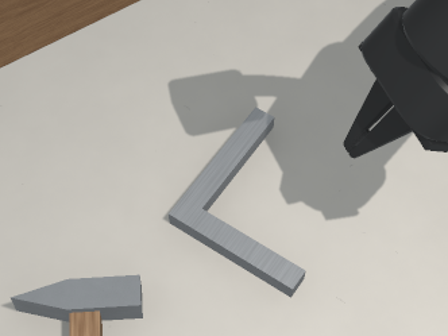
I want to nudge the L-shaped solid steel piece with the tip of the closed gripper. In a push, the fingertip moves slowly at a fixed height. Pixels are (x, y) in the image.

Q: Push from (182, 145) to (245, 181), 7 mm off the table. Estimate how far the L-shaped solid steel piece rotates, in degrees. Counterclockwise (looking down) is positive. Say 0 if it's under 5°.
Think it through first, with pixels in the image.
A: In the image, it goes mostly right.
The center of mass is at (232, 203).
The push's line passes above the center of mass.
Pushing right, above the center of mass, turns it clockwise.
Answer: -23
